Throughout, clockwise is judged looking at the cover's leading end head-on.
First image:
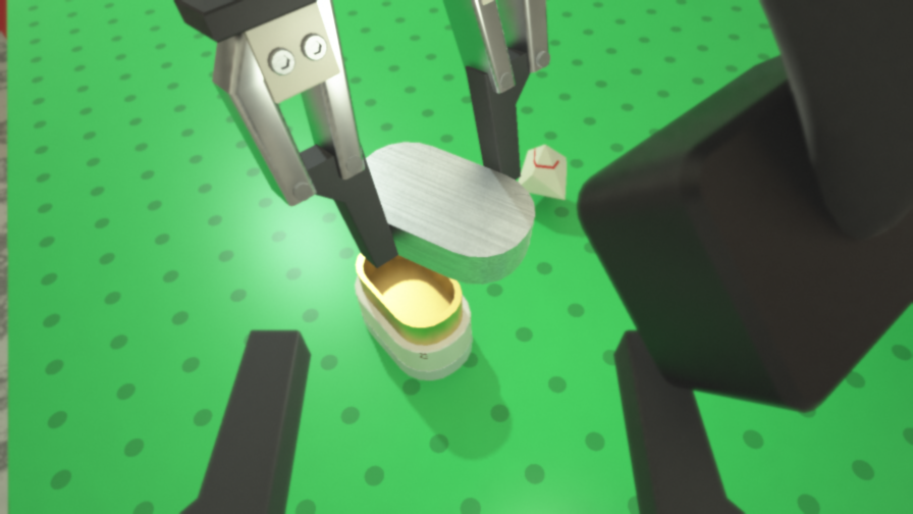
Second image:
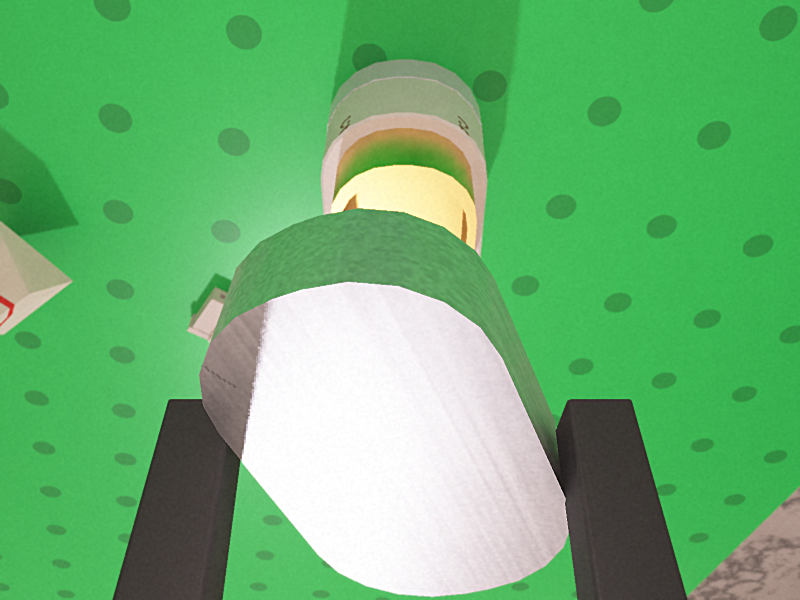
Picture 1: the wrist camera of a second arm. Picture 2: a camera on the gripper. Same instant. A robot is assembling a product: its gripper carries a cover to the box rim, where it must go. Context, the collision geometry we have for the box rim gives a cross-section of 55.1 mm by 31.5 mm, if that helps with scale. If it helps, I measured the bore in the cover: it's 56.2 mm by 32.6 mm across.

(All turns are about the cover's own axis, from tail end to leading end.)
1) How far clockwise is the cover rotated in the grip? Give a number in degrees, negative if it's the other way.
+23
